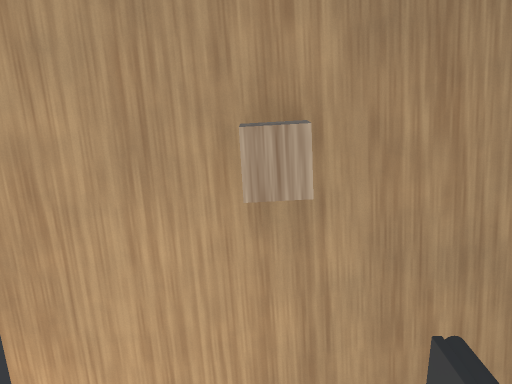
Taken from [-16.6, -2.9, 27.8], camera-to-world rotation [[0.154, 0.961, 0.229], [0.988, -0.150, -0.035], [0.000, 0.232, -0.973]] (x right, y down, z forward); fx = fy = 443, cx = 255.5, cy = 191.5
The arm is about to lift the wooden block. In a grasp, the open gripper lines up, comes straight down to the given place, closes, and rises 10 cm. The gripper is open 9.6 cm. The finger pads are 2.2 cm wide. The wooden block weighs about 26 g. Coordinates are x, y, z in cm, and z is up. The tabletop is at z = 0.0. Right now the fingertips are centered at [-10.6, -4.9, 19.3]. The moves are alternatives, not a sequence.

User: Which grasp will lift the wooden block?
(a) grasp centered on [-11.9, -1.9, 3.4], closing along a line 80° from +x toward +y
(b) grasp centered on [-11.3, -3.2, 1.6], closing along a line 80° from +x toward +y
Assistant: (b)

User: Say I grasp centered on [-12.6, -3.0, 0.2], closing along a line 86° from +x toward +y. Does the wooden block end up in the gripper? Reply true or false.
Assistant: true

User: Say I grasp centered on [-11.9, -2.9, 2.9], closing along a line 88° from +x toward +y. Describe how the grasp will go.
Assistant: The fingers miss it, and close on air.

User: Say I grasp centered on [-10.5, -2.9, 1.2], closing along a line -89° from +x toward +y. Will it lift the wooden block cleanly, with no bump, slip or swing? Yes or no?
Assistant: Yes

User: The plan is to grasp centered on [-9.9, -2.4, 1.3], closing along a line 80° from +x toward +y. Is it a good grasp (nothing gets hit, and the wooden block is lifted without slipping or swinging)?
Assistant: Yes

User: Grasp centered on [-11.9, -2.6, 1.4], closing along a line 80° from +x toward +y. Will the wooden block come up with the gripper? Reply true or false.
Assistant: true

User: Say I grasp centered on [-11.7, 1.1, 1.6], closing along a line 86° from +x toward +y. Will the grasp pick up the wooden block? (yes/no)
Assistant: no

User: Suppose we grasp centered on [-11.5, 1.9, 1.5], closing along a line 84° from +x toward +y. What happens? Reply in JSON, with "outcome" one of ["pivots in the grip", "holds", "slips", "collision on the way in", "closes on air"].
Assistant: {"outcome": "collision on the way in"}

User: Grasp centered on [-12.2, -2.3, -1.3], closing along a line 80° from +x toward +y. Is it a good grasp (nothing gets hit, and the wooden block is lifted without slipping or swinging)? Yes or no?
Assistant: No
